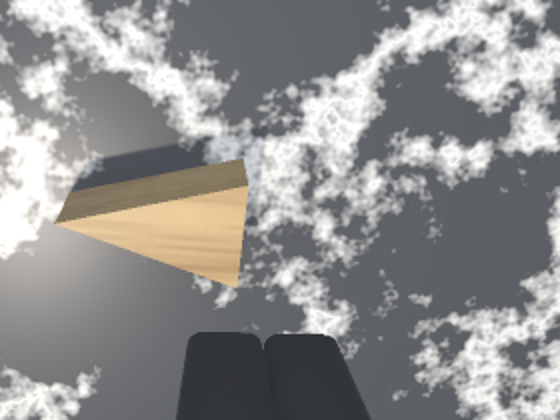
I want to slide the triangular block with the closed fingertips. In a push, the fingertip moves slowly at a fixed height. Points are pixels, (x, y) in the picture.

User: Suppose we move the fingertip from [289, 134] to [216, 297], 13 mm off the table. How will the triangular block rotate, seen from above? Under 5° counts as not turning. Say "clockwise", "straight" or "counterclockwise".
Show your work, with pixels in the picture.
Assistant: In the picture, it goes mostly down.
The center of mass is at [181, 216].
The push's line passes right of the center of mass.
Pushing down, right of the center of mass, turns it clockwise.
Answer: clockwise
